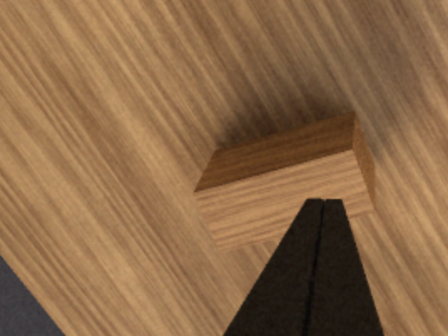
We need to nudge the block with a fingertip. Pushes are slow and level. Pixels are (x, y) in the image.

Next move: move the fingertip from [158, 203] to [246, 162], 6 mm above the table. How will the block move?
It slides, and turns clockwise by about 15° (seen from above).
